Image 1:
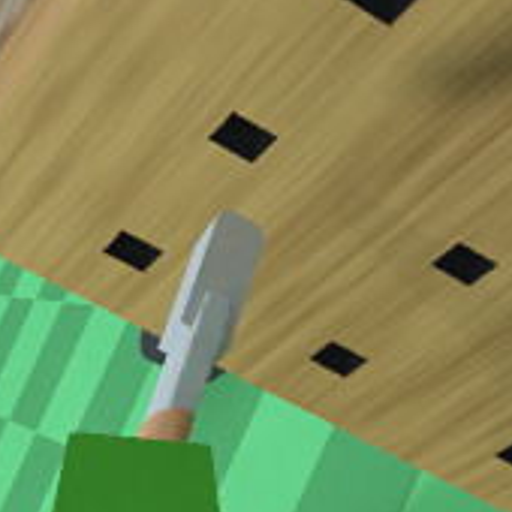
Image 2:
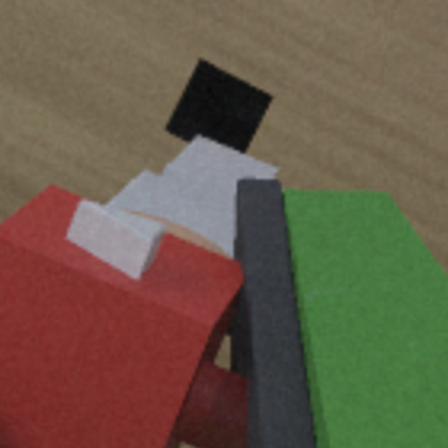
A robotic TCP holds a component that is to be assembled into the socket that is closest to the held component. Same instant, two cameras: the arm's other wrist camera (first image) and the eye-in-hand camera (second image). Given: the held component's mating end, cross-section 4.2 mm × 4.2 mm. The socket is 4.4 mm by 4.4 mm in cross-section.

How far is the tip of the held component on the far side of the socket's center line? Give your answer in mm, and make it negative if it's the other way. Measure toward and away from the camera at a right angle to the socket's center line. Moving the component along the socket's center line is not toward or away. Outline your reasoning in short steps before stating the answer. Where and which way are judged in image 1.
Image 1: leading end at (236, 225), socket at (242, 138)
Image 2: leading end at (227, 186), socket at (218, 113)
Let g be the gap along the axis, d the offset away from image 1's camera, and s the offset to the right in image 1
s ≈ 1.3 mm
In image 1 it looks 6.6 mm out along the axis: 0.76 g + 0.65 d = 6.6
In image 2 it looks 2.9 mm across the axis (down is positive): -0.76 d + 0.65 s = 2.9
Solving: g = 11.0 mm, d = -2.7 mm
Answer: -2.7
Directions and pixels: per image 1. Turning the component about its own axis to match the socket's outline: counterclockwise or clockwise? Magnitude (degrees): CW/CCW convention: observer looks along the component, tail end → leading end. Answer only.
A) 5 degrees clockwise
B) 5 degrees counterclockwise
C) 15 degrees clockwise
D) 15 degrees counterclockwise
A
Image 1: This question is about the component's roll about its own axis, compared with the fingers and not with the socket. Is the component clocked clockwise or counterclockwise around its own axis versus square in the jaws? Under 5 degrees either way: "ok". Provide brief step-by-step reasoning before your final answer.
Across its leading end, its midline runs from (222, 217) to (250, 232)
Square in the fingers, that would run from (221, 220) to (251, 229)
So it's rolled about 20° clockwise
Answer: clockwise
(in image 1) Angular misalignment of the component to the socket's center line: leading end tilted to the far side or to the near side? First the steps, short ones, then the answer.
Leading end at (236, 225)
20 mm back along its center line: (167, 422)
If it were straight, that would be at (181, 435)
The difference has a component of 7.4 px to the near side
At about 7.01 px/mm, that's 7.4 / 7.01 = 1.1 mm
Its tail end leans asin(1.1 / 20) = 3° that way, so its leading end points to the far side
Answer: far side
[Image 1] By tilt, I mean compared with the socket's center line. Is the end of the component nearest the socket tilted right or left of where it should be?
right
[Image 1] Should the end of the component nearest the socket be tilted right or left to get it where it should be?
left
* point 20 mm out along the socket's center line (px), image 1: (191, 329)
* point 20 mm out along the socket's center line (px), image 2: (137, 189)
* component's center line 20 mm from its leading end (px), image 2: (167, 255)
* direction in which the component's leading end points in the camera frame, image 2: [0.18, -0.09, 0.98]
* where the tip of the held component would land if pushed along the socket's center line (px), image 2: (266, 144)
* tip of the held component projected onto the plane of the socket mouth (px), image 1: (263, 121)
